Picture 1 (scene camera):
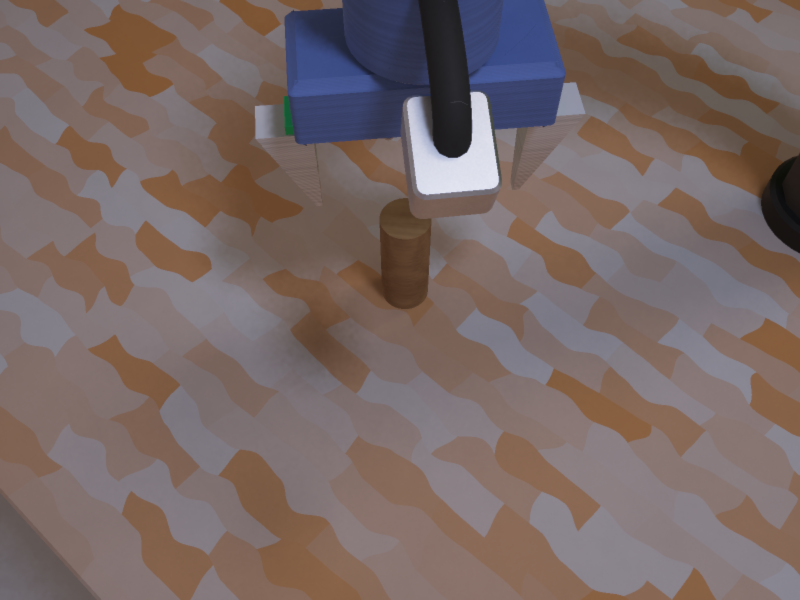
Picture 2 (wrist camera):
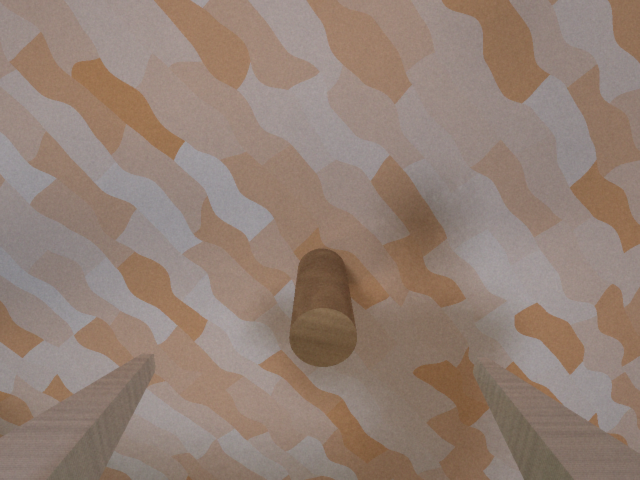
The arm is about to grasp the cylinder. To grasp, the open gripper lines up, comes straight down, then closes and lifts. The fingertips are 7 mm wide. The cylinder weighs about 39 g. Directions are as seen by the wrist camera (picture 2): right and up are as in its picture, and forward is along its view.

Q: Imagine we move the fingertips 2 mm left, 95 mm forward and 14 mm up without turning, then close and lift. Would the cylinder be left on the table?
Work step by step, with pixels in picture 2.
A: Open fingertips: [222, 285] and [405, 287]
Their height above the table: 39 mm
Way in: clear.
The fingers overlap it by 42 mm from their tips.
Width at the pads: 31 mm
Once gripped, the pads press on it head-on.
Weight: about 39 g
Center of mass: [322, 298], 7 mm horizontally from the middle of where it's gripped
The pads can hold that.
Answer: No.

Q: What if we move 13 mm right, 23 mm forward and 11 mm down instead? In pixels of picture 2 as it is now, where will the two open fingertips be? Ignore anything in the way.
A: [213, 370] and [483, 372]

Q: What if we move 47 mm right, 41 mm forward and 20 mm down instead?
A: [303, 377] and [545, 380]

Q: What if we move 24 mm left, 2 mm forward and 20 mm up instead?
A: [83, 297] and [398, 301]

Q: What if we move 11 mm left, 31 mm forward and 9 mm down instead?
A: [160, 360] and [417, 362]
